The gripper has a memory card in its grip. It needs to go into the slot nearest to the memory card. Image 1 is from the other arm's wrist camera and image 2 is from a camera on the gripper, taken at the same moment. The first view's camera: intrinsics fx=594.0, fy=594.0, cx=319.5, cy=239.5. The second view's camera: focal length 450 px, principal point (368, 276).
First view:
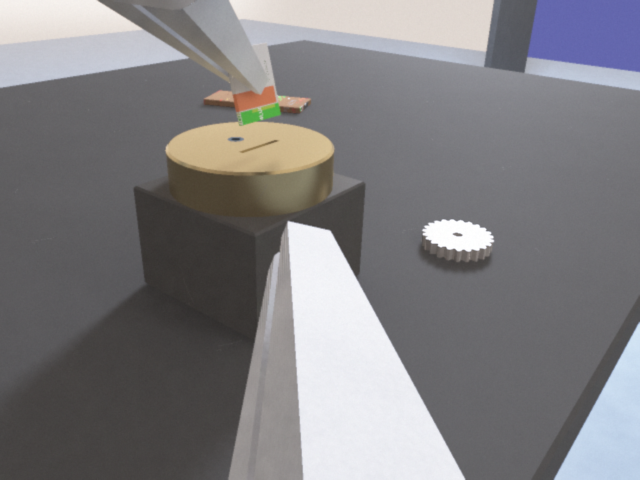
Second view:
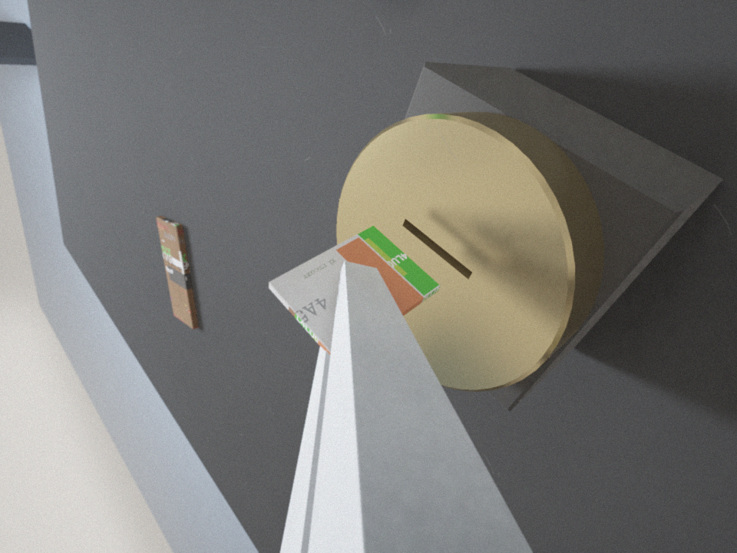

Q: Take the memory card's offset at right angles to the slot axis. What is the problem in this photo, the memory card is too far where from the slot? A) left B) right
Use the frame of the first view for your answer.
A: B

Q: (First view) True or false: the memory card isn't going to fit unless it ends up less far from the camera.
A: True

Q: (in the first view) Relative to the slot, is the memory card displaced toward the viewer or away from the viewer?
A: Away from the viewer

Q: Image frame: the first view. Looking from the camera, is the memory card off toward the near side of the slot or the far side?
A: Far side

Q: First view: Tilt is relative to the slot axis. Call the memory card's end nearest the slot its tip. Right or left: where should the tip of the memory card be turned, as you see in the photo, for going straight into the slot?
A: left

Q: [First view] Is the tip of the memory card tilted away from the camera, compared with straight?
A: No

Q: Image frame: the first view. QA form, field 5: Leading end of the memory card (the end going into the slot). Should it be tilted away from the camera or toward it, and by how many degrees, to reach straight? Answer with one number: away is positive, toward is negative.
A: 10°

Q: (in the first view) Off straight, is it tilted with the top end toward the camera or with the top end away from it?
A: Top away
